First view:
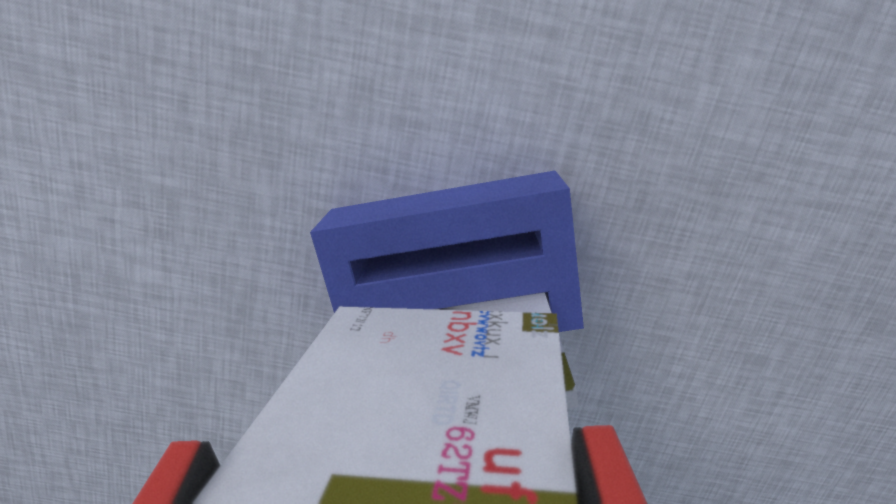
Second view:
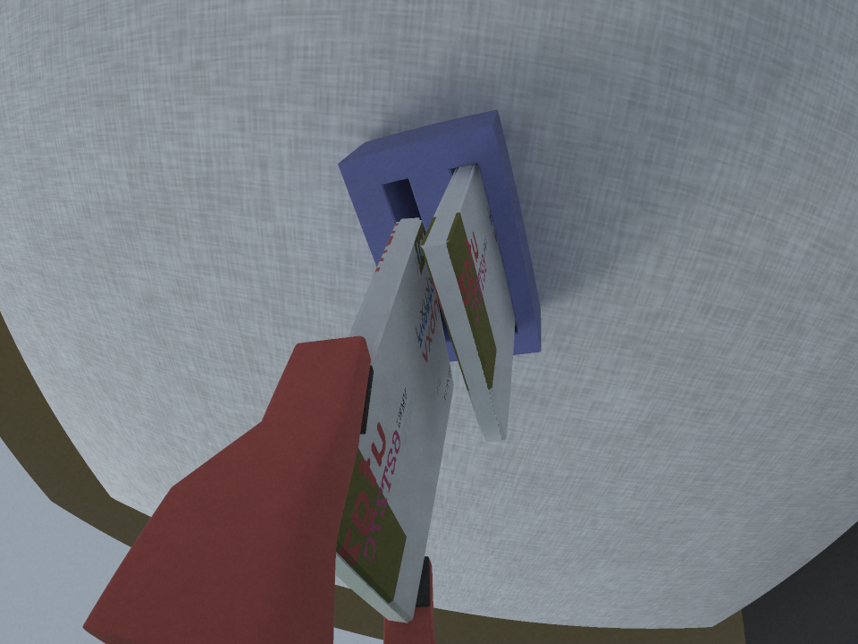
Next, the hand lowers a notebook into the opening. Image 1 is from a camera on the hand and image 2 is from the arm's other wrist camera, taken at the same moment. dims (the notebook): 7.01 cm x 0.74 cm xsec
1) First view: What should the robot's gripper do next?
Tilt the notebook's tail end 6° right, pivoting on its leading end. Roll it 8° counterclockwise, as seen from its tail end. Move the notebook 2 mm left and 8 mm toward the camera. Then push it straight in.
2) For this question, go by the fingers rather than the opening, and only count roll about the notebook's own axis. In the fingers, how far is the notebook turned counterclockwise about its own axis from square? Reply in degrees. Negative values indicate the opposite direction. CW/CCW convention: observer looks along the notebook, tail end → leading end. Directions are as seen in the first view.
0
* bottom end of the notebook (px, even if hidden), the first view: [446, 318]
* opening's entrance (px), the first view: [446, 258]
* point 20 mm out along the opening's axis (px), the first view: [443, 280]
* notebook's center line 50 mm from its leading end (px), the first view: [414, 420]
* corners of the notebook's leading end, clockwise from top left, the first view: [342, 307], [554, 314], [554, 329], [344, 321]
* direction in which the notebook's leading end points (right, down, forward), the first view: [0.13, -0.37, 0.92]
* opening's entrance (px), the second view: [424, 268]
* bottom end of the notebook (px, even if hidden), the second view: [429, 312]
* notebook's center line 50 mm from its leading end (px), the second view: [398, 441]
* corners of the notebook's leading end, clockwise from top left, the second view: [401, 220], [419, 219], [451, 381], [437, 380]
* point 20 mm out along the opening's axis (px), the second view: [412, 295]
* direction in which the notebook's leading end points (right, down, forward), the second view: [0.15, -0.67, 0.73]
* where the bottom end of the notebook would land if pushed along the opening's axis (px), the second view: [445, 265]
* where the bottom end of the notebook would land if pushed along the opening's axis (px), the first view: [449, 279]
